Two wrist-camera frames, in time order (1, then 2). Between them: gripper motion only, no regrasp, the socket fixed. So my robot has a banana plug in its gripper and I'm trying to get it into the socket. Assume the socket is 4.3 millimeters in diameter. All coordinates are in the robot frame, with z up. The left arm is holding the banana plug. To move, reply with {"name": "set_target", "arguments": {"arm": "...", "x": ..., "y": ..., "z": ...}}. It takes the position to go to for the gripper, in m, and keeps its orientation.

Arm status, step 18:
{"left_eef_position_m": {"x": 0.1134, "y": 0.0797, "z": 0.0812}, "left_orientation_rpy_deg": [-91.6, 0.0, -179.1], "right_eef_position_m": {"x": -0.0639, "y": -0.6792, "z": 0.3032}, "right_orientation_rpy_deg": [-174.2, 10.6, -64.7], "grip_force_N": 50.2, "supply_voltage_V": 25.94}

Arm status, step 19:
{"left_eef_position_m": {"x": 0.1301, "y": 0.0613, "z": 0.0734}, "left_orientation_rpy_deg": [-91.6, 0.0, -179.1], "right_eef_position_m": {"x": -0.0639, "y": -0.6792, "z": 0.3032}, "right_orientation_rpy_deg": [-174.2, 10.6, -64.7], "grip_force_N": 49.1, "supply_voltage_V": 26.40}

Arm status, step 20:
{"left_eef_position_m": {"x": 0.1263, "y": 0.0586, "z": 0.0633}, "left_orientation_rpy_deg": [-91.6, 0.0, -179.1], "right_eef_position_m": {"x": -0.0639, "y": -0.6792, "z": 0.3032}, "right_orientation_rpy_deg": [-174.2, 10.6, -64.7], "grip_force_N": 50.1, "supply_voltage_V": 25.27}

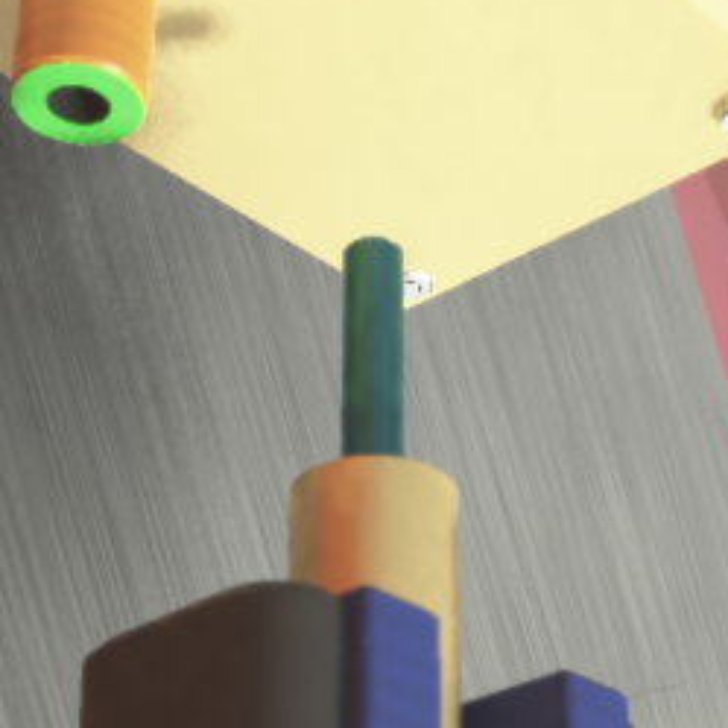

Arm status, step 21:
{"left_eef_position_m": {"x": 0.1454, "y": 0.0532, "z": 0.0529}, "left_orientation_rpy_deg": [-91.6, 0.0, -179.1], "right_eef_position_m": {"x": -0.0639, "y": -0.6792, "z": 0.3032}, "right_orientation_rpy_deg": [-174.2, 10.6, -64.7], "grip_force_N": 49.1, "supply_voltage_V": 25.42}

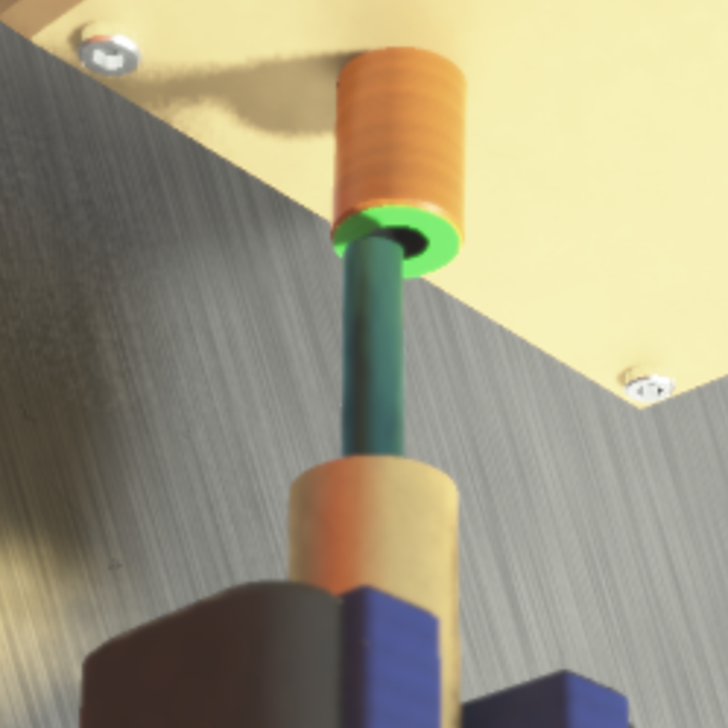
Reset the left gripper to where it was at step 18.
{"name": "set_target", "arguments": {"arm": "left", "x": 0.1134, "y": 0.0797, "z": 0.0812}}

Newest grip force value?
49.1 N
